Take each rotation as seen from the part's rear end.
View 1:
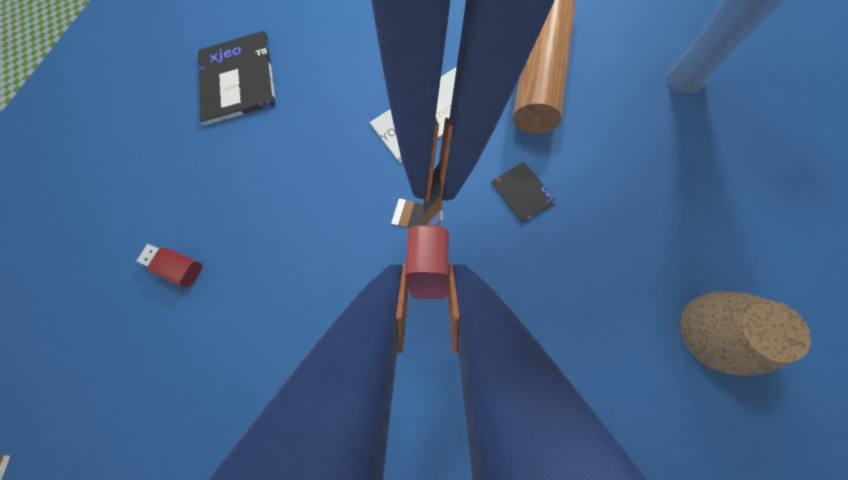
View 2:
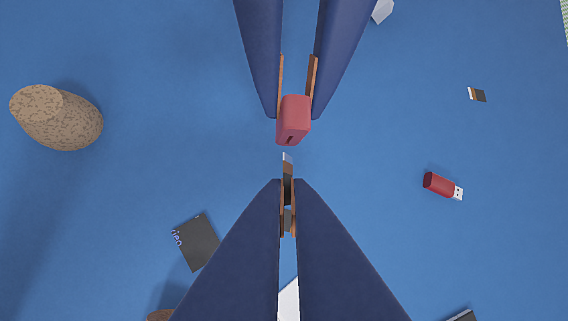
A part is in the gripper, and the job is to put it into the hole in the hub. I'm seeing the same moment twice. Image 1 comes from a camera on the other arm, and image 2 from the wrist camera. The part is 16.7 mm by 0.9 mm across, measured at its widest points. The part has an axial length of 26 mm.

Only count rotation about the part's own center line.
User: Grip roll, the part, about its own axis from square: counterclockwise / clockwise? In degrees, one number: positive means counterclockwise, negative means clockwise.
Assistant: 15
